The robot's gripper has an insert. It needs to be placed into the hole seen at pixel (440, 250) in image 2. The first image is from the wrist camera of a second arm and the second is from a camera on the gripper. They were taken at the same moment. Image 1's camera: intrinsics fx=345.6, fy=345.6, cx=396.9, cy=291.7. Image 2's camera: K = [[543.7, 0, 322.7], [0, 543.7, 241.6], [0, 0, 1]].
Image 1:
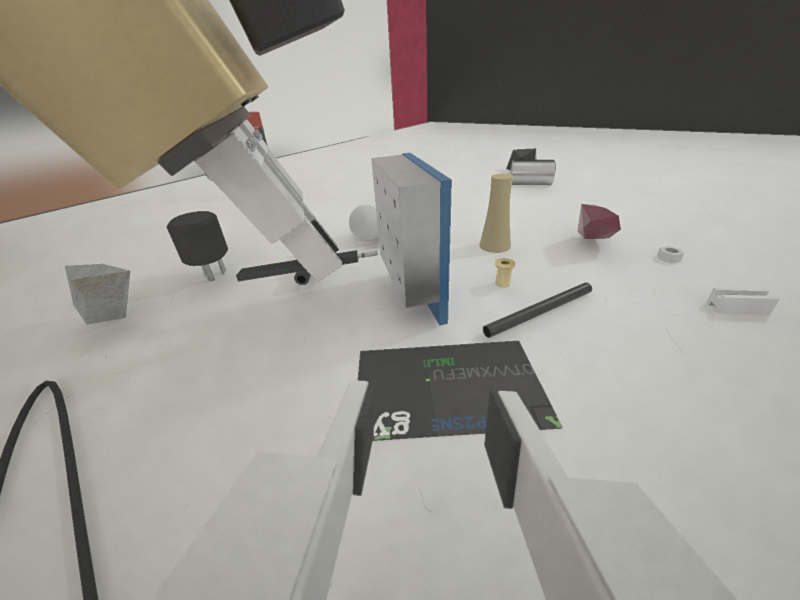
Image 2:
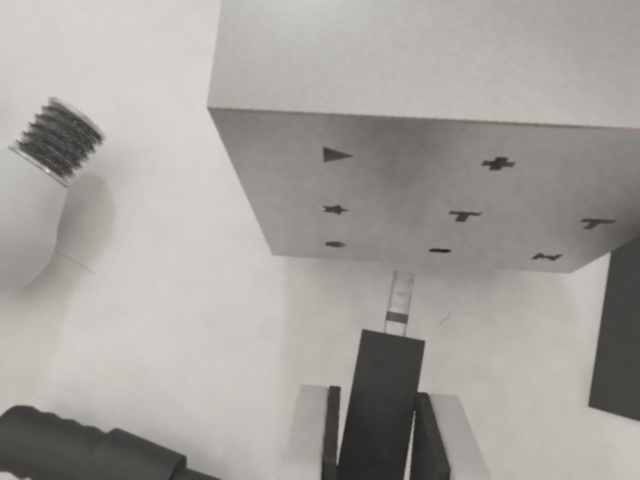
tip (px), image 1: (377, 252)
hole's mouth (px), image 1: (390, 261)
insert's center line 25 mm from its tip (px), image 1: (337, 259)
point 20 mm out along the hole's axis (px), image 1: (358, 267)
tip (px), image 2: (404, 273)
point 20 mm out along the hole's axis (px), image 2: (439, 348)
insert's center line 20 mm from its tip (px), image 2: (387, 374)
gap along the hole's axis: 6.2 mm
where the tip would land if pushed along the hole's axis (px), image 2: (405, 243)
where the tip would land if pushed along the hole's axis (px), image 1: (387, 251)
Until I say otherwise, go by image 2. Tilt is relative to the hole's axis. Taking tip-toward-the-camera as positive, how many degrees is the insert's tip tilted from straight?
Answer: 2 degrees
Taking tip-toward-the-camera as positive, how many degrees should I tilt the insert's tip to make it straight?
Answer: -2 degrees
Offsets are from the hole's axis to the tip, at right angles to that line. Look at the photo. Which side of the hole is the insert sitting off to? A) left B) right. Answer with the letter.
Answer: A
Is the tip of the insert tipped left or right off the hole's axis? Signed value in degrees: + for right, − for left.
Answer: 8
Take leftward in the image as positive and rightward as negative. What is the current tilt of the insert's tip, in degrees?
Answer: -8°
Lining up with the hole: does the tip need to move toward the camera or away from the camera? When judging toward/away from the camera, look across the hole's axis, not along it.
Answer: away
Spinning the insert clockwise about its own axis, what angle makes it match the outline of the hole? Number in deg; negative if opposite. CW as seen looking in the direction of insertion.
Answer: 8
